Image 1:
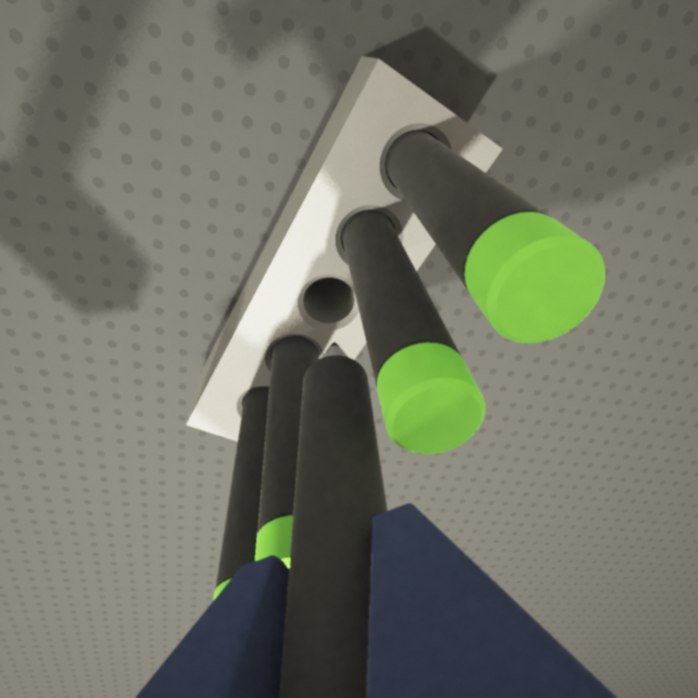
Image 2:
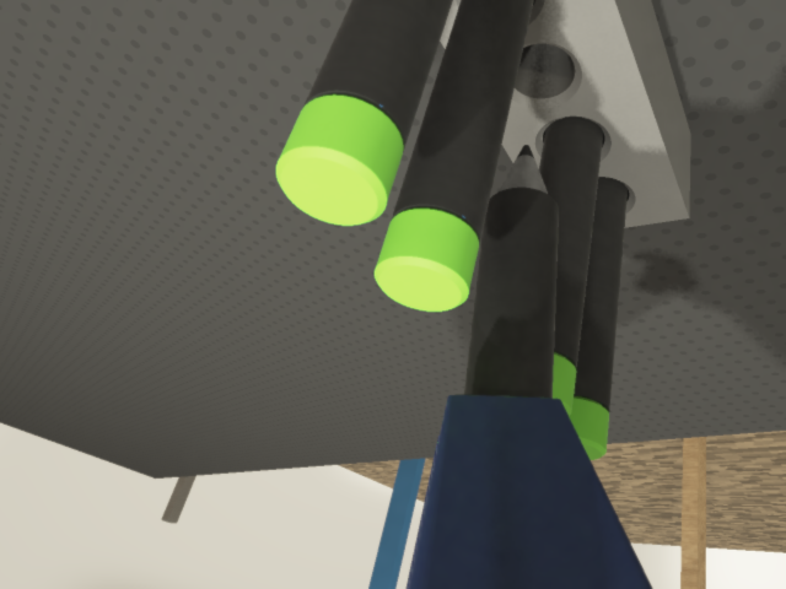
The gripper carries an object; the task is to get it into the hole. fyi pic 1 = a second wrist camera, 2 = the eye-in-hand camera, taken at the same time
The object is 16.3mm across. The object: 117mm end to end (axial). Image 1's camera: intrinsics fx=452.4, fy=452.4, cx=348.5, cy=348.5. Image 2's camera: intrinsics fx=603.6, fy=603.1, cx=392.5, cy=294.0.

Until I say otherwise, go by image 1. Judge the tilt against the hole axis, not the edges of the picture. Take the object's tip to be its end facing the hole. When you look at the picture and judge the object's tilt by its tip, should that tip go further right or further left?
The tip should go further left.
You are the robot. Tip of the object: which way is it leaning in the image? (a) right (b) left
a
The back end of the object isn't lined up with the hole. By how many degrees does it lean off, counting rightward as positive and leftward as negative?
-2.4°
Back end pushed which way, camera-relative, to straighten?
Away from the camera.
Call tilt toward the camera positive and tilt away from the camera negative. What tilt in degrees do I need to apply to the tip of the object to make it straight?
+4.3°
